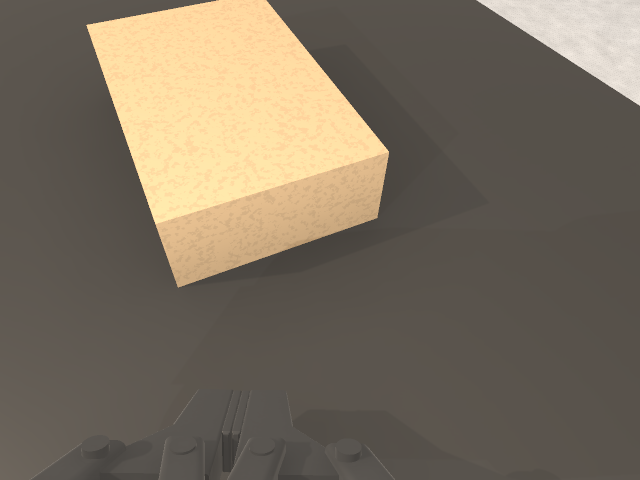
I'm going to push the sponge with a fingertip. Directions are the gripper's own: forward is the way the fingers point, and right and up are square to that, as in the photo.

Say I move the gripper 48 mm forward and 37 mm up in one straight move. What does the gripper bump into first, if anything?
The sponge

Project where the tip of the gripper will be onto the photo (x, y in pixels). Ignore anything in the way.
(264, 207)

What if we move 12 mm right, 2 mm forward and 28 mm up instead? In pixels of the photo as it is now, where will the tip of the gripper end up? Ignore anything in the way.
(296, 287)

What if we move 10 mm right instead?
(288, 408)
